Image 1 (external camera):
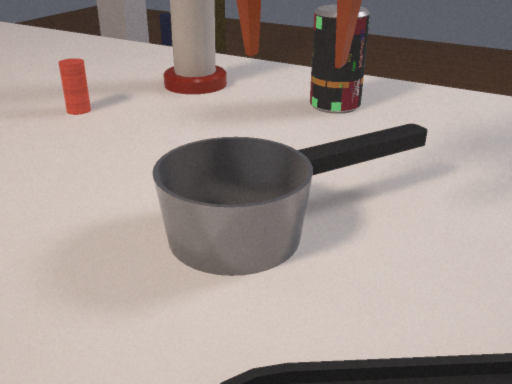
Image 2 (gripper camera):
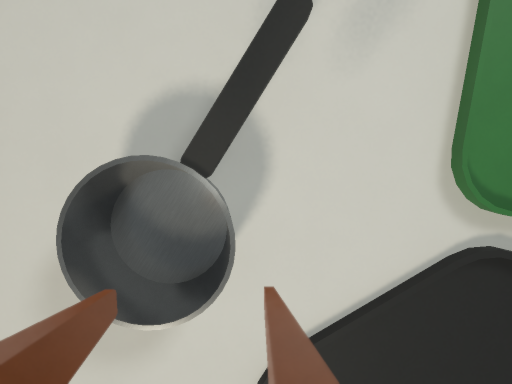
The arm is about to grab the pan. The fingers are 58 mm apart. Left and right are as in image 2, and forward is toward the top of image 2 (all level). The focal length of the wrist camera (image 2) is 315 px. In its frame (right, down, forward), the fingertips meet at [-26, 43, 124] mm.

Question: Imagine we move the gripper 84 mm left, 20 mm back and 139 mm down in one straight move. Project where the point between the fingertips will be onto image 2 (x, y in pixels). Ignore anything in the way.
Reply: [123, 251]

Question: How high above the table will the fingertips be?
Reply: 8 mm

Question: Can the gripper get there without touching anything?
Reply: No
